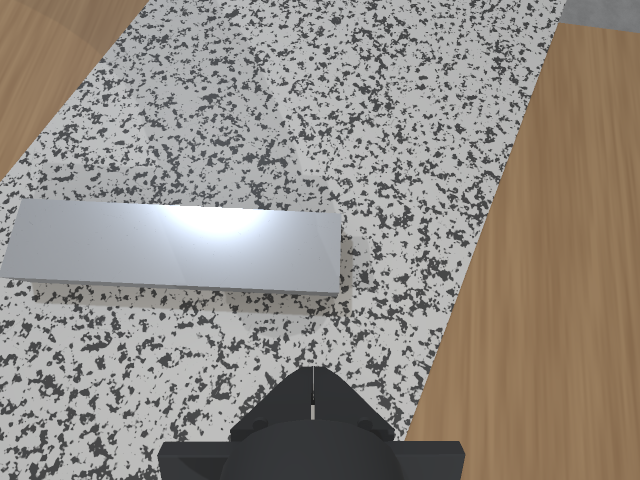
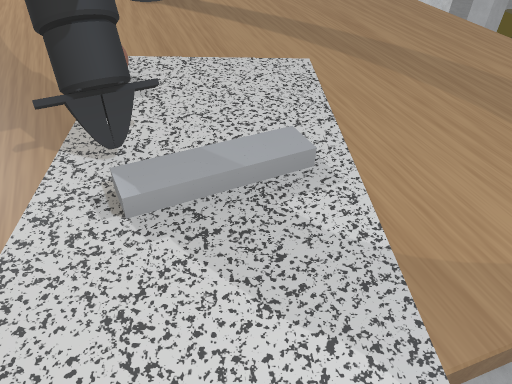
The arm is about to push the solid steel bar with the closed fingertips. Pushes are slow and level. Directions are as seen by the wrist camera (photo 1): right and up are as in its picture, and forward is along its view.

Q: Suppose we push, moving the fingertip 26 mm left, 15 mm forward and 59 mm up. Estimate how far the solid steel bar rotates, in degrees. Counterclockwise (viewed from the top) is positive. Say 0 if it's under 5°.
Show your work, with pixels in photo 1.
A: The push goes from [313, 369] to [265, 249].
In photo 1, it goes mostly up.
The center of mass is at [183, 248].
The push's line passes right of the center of mass.
Pushing up, right of the center of mass, turns it counterclockwise.
Answer: 14

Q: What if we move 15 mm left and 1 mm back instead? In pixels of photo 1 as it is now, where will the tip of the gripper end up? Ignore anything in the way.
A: [283, 369]
